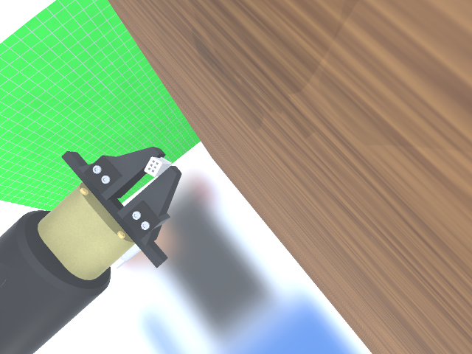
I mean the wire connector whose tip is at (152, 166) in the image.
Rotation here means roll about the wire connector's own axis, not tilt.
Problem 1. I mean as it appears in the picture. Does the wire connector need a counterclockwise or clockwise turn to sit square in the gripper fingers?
clockwise
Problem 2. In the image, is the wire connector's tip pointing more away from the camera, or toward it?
toward
